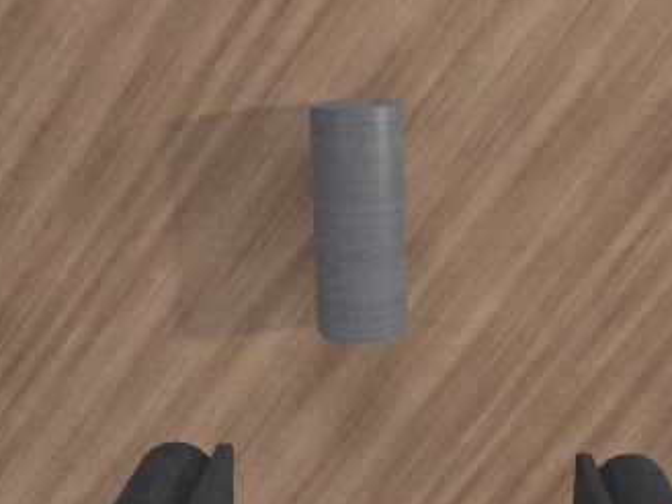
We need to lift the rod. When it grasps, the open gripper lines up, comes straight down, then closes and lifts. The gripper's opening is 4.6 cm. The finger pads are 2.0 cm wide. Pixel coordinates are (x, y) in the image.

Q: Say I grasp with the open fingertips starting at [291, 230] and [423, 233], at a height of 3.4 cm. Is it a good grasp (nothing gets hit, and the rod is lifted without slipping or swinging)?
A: No
